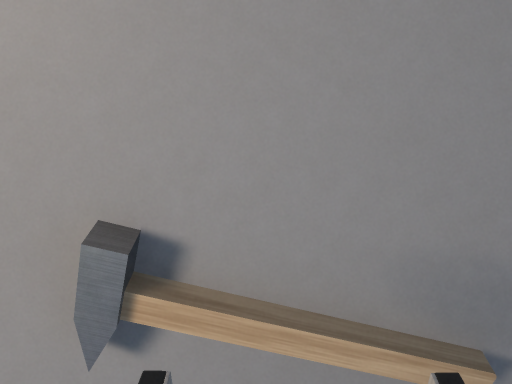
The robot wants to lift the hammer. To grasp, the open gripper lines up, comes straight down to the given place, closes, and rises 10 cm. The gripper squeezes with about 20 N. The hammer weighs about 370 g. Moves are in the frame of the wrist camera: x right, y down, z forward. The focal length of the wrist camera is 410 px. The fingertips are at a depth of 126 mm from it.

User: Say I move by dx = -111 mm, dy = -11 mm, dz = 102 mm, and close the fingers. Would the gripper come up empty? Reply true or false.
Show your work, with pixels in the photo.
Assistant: Open fingertips: [10, 277] and [149, 277]
Their height above the table: 13 mm
Way in: clear.
The fingers overlap it by 11 mm from their tips.
Width at the pads: 25 mm
Once gripped, the pads press on it about 10° from head-on.
Weight: about 370 g
Center of mass: [136, 296], 21 mm horizontally from the middle of where it's gripped
The pads can hold that.
Answer: false
